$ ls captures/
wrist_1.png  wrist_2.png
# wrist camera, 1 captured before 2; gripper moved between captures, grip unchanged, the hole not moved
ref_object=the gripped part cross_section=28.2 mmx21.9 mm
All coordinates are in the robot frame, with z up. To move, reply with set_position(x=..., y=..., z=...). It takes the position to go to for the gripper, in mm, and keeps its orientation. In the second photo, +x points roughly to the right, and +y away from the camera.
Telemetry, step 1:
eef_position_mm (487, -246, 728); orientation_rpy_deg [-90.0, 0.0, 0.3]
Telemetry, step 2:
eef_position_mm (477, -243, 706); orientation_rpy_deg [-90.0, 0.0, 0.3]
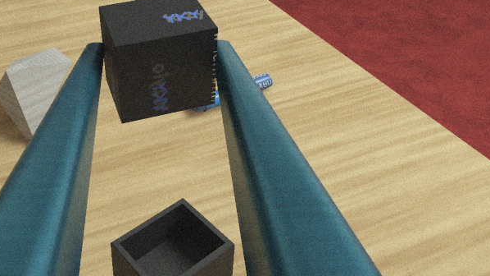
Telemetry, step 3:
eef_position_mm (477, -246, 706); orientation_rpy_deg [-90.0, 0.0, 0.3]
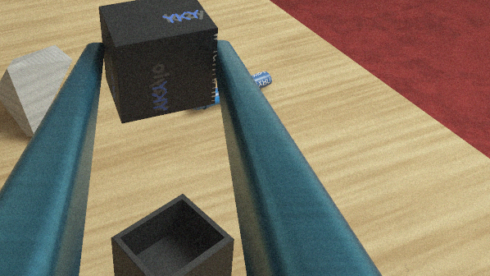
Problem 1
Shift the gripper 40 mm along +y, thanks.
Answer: set_position(x=477, y=-206, z=706)
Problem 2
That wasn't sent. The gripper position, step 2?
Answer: (477, -243, 706)
